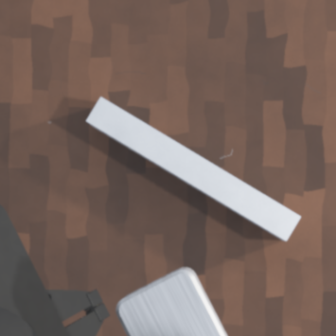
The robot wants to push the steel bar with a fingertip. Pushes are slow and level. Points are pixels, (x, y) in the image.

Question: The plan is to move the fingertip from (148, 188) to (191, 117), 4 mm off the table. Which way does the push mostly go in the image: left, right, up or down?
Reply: up

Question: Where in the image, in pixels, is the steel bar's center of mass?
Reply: (193, 170)

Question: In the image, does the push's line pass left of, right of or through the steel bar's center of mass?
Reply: Left of it

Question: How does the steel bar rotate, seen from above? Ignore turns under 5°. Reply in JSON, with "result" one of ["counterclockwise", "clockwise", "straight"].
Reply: {"result": "clockwise"}
